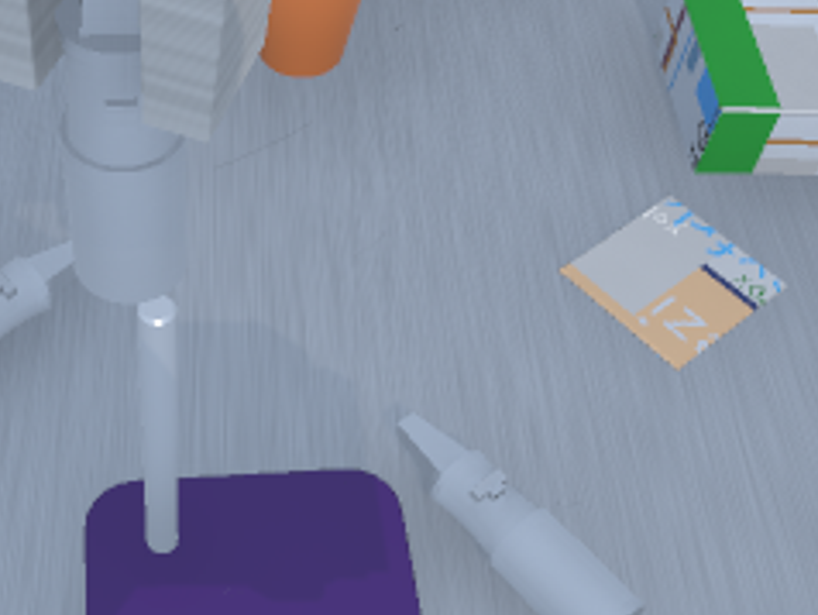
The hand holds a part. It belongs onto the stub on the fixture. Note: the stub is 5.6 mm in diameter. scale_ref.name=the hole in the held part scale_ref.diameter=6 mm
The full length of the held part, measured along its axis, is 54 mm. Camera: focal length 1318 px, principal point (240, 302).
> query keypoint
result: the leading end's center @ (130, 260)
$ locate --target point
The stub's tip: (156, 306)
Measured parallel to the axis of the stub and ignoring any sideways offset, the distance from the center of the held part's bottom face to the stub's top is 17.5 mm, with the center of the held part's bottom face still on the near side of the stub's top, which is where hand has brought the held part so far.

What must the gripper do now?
Shift the part 0.32 cm right and 0.61 cm to the far side. Then push it straight on.
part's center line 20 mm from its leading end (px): (124, 147)
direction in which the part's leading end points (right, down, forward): [-0.03, 0.61, 0.79]
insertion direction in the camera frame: [-0.04, 0.61, 0.79]
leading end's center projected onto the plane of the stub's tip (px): (134, 342)
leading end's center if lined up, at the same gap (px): (154, 222)
